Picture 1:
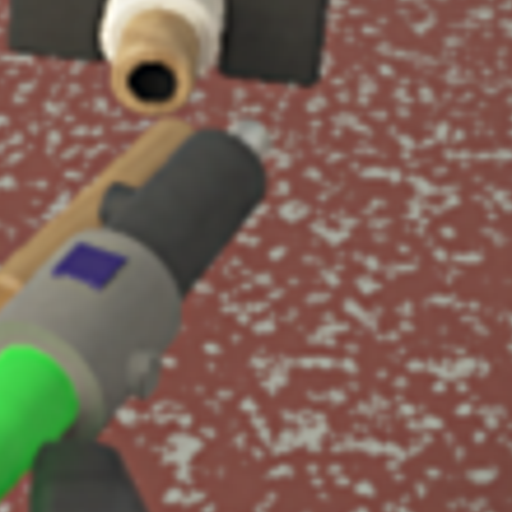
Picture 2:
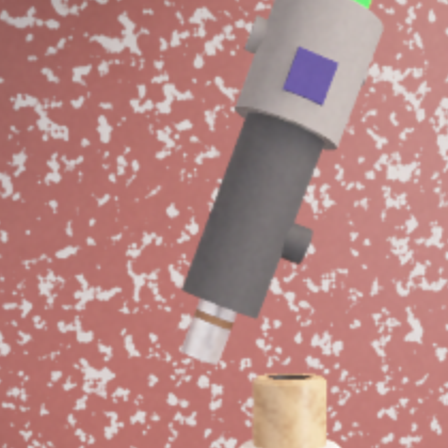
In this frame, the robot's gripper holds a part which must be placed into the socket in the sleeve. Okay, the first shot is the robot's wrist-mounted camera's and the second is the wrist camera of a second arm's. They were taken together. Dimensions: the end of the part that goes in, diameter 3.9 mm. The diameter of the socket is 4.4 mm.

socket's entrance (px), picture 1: (152,82)
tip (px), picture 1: (251,139)
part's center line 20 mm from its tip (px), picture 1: (137,270)
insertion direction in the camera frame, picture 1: [0.11, -0.43, 0.90]
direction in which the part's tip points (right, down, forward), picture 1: [0.46, -0.36, 0.81]
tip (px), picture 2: (199,357)
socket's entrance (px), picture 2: (289,377)
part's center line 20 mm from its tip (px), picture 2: (274,159)
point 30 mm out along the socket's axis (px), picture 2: (290,42)
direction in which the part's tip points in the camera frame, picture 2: [-0.36, 0.92, 0.14]
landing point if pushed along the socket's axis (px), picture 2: (199,374)
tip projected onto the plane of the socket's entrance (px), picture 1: (252,128)
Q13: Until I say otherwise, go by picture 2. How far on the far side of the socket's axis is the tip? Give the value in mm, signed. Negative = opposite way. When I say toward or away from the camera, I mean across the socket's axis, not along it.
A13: 3.1
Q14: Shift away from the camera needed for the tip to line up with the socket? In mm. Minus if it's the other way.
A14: -3.1
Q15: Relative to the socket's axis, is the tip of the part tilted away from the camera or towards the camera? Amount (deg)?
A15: towards, 1°
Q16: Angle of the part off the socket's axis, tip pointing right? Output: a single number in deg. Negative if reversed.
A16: -21
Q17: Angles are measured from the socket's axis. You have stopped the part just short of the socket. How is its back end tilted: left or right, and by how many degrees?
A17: Right, 21°
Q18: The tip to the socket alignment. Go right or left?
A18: right
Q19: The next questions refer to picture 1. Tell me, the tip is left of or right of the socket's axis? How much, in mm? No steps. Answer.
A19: right, 8.7 mm
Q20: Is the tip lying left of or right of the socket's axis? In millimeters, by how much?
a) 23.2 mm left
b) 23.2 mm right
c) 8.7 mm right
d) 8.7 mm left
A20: c
